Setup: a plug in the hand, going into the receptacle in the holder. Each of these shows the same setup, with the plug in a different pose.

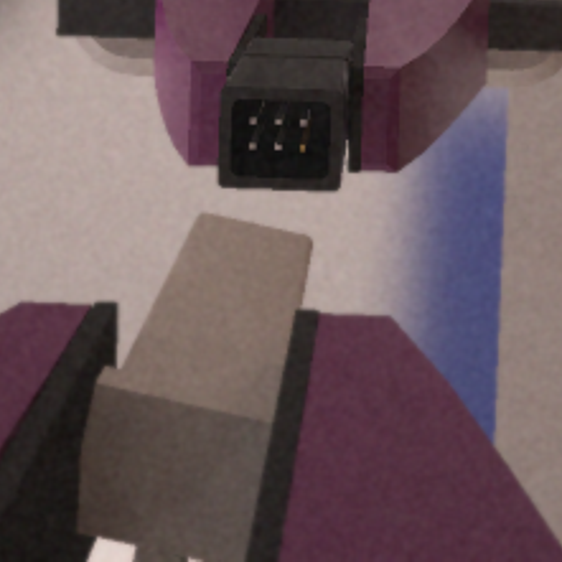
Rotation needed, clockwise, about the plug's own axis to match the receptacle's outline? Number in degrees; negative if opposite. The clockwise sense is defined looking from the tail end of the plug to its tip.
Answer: -11
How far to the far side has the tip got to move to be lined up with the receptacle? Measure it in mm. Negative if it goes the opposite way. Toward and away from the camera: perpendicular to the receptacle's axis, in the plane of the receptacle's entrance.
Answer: -2.7
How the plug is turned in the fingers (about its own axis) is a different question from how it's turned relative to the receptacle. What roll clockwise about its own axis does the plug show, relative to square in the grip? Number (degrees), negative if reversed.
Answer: 11
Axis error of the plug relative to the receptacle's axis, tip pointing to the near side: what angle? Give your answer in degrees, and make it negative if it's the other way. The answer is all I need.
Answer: -3

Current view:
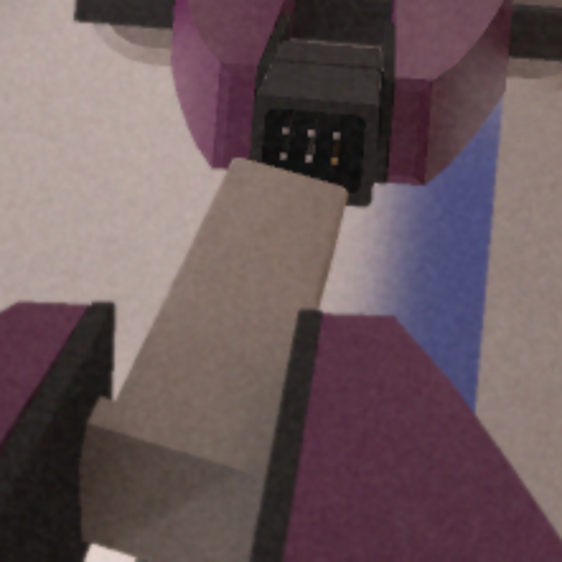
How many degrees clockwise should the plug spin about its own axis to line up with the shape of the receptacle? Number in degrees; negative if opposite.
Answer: -9
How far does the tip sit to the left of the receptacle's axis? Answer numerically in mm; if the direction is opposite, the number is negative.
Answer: 1.5
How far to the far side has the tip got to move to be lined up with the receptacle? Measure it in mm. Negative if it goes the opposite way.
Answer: 3.6
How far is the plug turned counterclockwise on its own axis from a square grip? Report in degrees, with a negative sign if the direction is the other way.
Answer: -11
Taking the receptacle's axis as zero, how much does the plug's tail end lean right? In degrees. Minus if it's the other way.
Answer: -3
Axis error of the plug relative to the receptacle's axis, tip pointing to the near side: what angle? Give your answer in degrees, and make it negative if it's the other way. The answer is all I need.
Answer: 13

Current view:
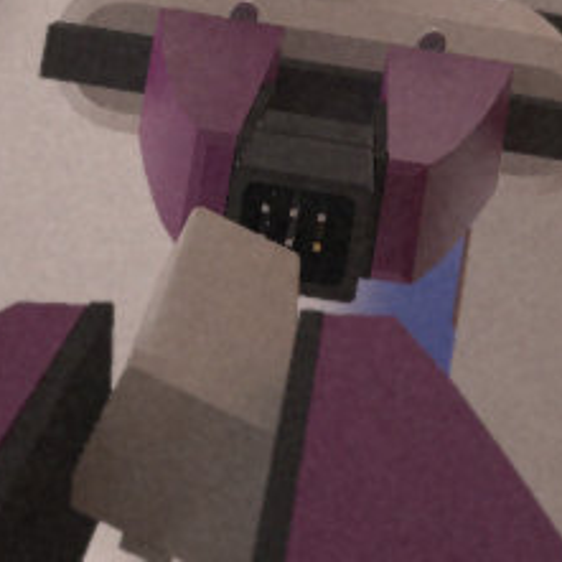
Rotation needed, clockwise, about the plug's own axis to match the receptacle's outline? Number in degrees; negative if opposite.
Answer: -18
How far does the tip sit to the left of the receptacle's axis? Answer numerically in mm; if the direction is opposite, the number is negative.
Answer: 5.0
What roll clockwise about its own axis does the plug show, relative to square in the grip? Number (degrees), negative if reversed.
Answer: 25
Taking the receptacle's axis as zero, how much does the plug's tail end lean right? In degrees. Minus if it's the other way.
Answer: 4
